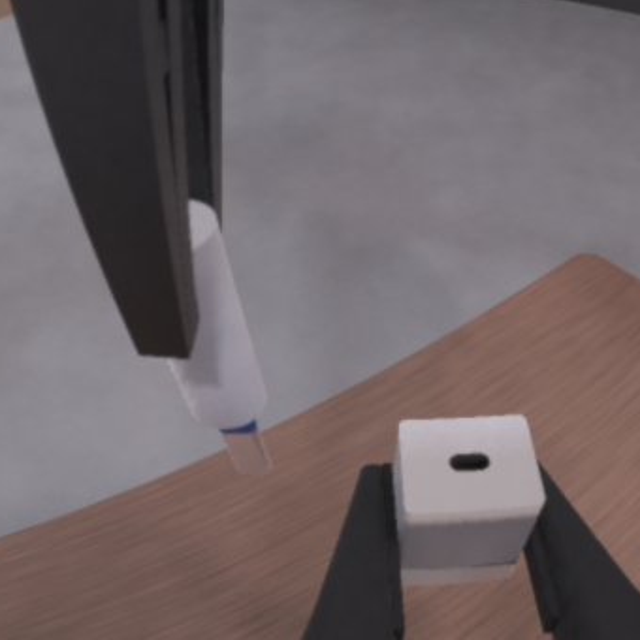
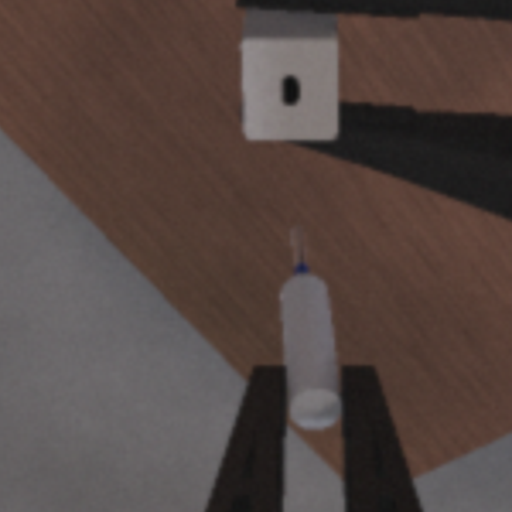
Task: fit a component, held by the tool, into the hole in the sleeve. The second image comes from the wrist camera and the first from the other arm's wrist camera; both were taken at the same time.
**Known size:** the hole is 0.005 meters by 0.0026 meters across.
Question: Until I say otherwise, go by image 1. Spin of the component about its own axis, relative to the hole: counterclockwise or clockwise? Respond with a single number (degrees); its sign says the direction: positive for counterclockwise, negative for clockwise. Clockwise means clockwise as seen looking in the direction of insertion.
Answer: +1

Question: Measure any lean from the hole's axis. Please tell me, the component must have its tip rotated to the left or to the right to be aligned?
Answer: To the left.

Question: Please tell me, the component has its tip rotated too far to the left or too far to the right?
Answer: Too far to the right.

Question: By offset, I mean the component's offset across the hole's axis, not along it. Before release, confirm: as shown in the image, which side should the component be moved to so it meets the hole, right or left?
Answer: Right

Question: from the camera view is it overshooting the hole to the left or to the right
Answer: to the left

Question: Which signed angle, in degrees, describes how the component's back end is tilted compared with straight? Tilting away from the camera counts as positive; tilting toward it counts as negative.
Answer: -5°

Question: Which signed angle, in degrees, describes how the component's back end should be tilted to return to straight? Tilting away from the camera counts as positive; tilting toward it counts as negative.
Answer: +5°

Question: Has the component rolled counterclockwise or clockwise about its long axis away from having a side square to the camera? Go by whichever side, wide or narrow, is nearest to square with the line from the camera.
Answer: clockwise

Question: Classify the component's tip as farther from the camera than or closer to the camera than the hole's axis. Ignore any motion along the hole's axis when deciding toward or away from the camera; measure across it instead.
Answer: closer

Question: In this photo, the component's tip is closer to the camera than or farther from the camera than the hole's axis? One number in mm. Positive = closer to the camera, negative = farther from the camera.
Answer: +2.7
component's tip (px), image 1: [254, 467]
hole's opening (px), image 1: [469, 462]
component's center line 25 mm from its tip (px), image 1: [206, 344]
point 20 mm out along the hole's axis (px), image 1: [493, 359]
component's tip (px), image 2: [298, 235]
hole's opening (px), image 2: [290, 90]
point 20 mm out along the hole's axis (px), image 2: [288, 152]
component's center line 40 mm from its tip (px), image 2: [315, 407]
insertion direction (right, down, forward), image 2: [0.00, -0.60, 0.80]
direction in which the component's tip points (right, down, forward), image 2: [-0.07, -0.68, 0.73]
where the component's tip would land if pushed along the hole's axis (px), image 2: [298, 234]
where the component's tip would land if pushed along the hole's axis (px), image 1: [254, 469]

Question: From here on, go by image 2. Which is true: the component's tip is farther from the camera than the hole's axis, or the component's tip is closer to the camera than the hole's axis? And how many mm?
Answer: farther, 26.8 mm

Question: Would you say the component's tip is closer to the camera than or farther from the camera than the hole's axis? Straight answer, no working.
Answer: farther
